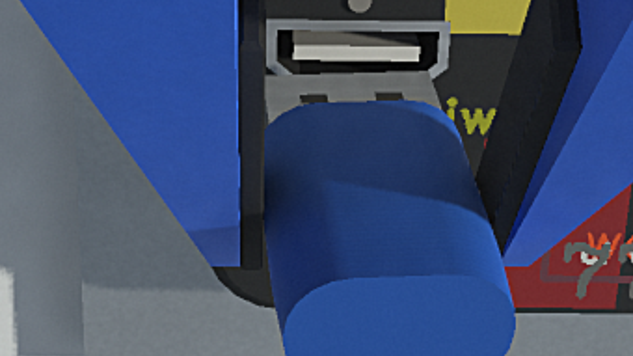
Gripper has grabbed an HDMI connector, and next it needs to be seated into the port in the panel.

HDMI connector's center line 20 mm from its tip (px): [376, 232]
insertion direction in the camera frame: [0.00, -0.43, 0.90]
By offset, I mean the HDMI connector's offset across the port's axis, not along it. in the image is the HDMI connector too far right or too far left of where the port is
too far left
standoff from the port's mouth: 7.1 mm
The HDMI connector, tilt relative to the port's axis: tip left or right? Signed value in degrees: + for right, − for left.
-2
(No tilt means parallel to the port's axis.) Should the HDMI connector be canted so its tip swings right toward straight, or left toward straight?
Right
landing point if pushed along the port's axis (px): [340, 66]
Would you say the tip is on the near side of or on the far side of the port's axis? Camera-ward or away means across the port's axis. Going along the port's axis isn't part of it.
far side
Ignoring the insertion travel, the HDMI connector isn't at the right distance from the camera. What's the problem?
It's too far from the camera.
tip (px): [344, 95]
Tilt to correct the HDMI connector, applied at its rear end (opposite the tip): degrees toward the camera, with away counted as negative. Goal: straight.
10°
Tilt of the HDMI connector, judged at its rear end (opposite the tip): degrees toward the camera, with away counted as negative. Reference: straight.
-10°
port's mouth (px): [357, 56]
